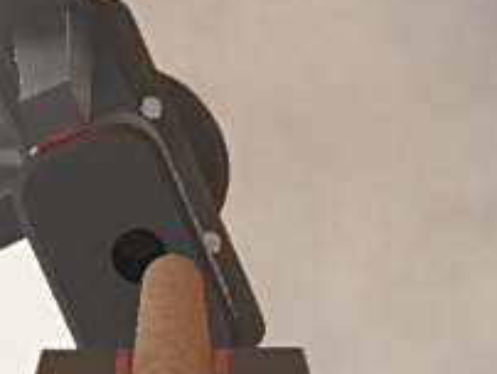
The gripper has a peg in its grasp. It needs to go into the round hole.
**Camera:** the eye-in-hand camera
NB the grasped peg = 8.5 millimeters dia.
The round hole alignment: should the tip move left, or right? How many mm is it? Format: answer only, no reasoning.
4.8 mm left

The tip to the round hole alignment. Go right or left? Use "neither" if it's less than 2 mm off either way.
Left

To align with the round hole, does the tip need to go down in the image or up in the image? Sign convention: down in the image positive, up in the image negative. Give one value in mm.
+1.1

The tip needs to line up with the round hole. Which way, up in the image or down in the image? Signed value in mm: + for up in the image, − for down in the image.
-1.1
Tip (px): (172, 284)
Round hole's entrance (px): (139, 256)
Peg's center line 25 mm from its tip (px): (172, 317)
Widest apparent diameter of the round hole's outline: 56 px
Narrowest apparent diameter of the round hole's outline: 55 px
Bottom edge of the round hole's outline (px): (139, 283)
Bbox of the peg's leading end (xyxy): [142, 254, 202, 313]
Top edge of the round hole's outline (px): (138, 228)
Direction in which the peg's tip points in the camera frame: [-0.01, -0.12, 0.99]
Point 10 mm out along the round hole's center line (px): (139, 265)
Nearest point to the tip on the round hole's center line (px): (138, 292)
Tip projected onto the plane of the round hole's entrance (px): (168, 249)
